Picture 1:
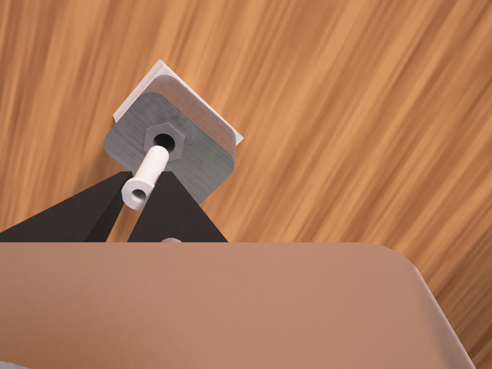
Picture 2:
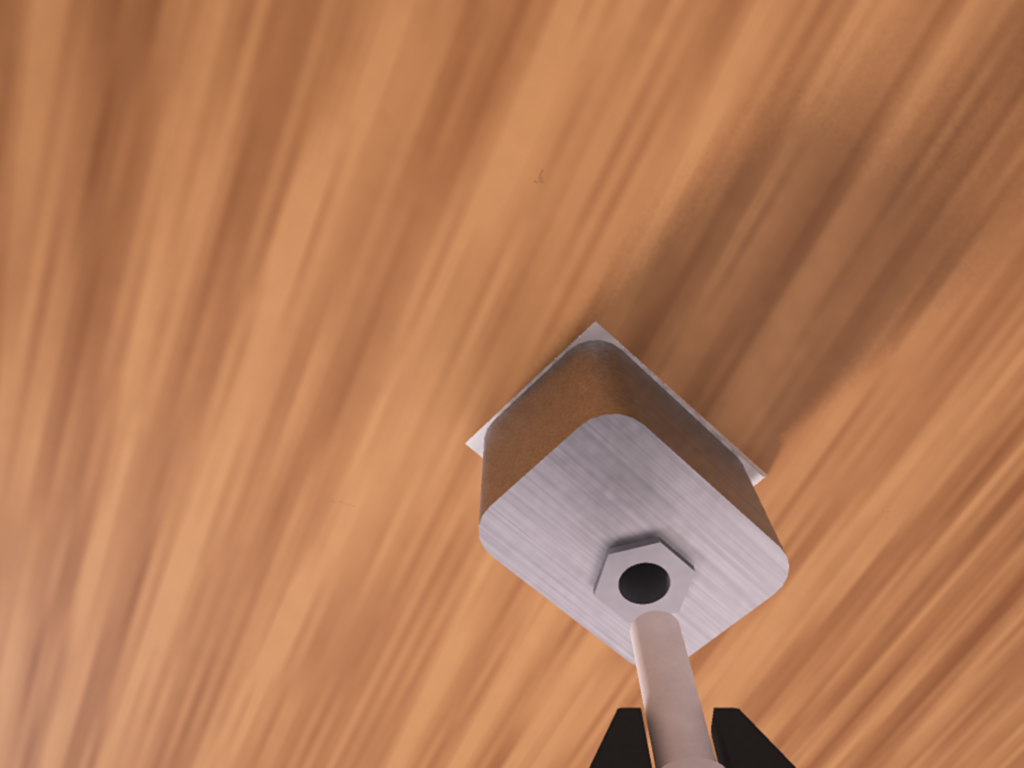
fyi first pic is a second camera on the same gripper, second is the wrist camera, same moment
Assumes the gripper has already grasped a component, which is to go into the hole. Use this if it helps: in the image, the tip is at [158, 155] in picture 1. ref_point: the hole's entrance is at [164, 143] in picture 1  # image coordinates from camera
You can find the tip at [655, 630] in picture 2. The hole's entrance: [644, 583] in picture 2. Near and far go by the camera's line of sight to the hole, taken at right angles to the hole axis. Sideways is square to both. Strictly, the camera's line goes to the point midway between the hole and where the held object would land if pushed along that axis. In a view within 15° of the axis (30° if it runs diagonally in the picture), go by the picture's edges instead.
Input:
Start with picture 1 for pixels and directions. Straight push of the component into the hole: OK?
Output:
Yes. It's lined up and straight, so push it straight in.
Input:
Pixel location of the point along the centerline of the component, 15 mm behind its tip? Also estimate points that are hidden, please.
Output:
[149, 174]
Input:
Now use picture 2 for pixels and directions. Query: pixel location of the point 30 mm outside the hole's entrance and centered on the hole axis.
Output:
[678, 738]
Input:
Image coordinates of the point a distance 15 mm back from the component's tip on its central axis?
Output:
[673, 710]
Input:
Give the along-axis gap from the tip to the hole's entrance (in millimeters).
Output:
10.6 mm
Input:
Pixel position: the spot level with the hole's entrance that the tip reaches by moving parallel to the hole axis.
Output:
[644, 583]
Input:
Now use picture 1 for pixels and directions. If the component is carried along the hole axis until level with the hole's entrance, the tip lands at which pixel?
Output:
[163, 144]
